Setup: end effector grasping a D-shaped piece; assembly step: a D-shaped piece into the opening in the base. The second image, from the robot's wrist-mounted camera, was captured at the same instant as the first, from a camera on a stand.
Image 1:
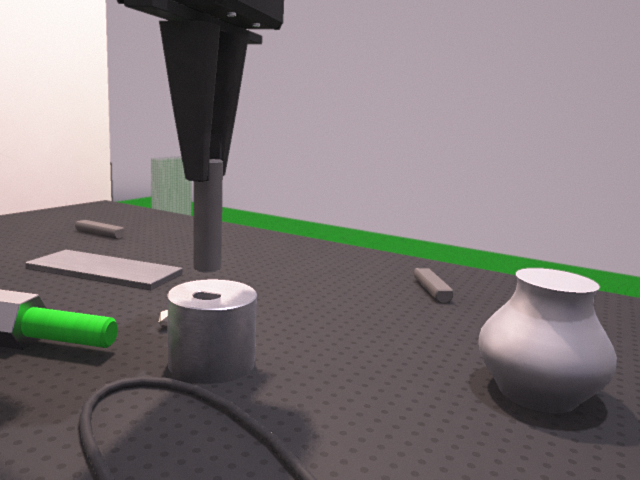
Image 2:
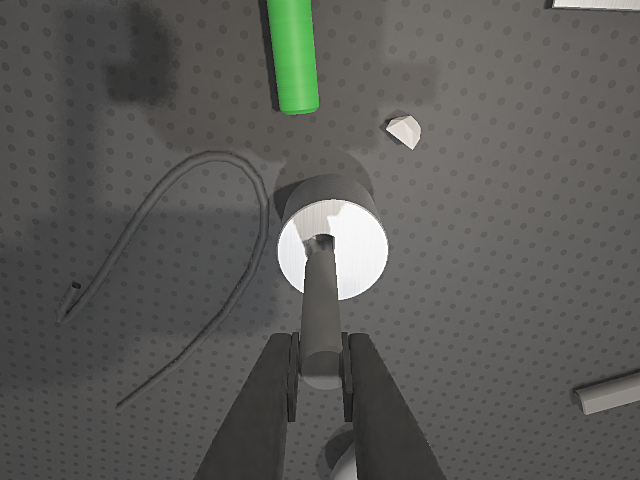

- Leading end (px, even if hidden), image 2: (324, 266)
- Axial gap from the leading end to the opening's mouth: 16.9 mm
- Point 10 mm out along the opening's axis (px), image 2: (323, 259)
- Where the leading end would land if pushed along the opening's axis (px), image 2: (323, 250)
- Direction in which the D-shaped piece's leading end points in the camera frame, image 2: [0.00, -0.41, 0.91]
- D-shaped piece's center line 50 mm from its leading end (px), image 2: (325, 334)
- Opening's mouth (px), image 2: (323, 250)
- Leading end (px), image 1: (207, 268)

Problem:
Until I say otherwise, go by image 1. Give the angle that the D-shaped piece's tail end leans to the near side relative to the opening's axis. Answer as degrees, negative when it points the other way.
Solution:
0

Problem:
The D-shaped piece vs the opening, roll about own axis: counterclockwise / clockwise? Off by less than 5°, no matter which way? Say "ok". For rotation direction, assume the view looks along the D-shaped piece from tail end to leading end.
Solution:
ok

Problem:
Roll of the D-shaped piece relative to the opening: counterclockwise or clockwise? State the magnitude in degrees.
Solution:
0°
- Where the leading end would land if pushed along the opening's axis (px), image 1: (207, 294)
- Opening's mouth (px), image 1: (207, 294)
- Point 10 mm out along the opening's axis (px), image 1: (207, 279)
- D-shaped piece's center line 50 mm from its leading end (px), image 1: (208, 189)

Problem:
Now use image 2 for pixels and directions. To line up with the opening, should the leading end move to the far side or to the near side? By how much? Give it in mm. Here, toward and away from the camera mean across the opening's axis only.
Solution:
0.0 mm
